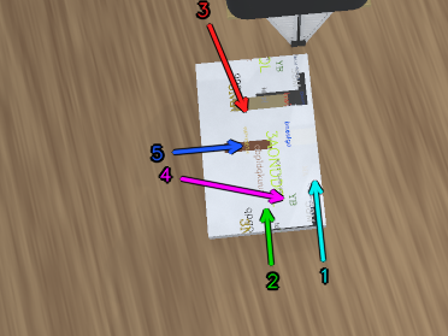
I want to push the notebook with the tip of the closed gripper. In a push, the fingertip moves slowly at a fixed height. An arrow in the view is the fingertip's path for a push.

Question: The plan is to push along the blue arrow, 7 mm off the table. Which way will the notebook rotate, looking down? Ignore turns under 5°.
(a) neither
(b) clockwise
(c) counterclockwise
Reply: a
